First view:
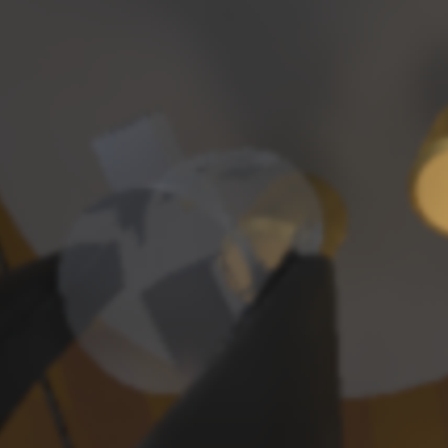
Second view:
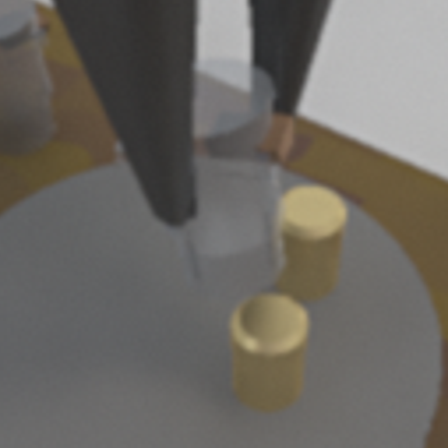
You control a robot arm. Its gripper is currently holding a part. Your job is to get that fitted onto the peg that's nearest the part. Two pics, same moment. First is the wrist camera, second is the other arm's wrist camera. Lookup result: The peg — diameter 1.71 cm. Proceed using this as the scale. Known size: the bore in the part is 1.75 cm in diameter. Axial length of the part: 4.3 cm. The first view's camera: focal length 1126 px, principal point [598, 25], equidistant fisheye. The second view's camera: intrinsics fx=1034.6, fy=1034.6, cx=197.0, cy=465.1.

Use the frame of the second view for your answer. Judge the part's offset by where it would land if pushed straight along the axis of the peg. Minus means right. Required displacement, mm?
-8.1 mm
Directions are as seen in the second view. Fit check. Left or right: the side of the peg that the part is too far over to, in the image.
Left
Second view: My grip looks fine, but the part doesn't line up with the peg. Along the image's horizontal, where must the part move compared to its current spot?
To the right of it.
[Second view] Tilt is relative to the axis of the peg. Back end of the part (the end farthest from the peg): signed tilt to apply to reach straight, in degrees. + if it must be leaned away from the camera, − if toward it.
-6°
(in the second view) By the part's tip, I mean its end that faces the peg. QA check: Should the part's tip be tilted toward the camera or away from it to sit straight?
The tip should be tilted 6° away from the camera.
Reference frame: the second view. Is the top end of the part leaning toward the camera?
No
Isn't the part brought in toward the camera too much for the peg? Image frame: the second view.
No
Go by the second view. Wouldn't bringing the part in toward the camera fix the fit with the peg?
Yes
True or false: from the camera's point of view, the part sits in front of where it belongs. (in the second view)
False
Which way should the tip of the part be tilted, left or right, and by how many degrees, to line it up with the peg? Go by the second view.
Left, 6 degrees
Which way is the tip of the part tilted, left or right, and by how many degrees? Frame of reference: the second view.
Right, 6 degrees
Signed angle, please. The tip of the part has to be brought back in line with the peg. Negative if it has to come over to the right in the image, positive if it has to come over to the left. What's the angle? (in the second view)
6°
